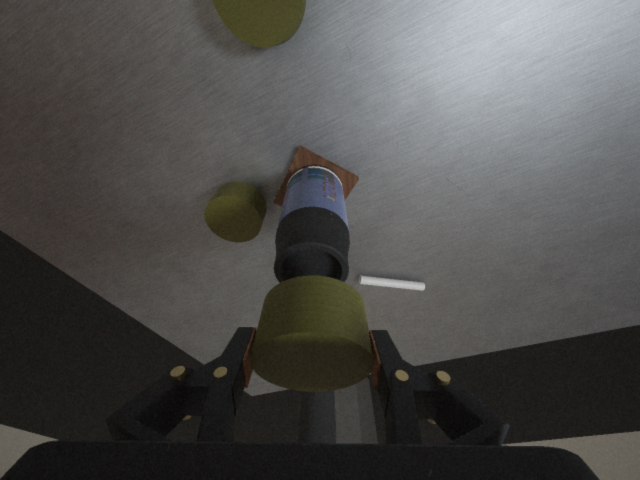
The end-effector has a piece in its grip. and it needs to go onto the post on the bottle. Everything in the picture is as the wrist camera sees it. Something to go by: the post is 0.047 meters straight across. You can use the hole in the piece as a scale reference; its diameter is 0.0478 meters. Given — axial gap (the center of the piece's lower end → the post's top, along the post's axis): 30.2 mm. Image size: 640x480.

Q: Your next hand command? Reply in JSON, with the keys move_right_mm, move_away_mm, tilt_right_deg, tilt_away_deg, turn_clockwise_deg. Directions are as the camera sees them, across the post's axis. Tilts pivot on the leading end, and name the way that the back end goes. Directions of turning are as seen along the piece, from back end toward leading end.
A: {"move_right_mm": -2.3, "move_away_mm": 3.1, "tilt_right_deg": 1, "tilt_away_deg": 0, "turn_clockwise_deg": 0}
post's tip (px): (311, 272)
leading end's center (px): (314, 310)
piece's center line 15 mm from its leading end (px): (313, 336)
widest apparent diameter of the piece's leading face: 101 px
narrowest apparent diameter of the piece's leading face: 63 px
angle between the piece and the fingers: 18 degrees
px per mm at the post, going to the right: 1.6
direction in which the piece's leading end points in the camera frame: [0.02, -0.62, 0.79]
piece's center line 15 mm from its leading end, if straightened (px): (313, 336)
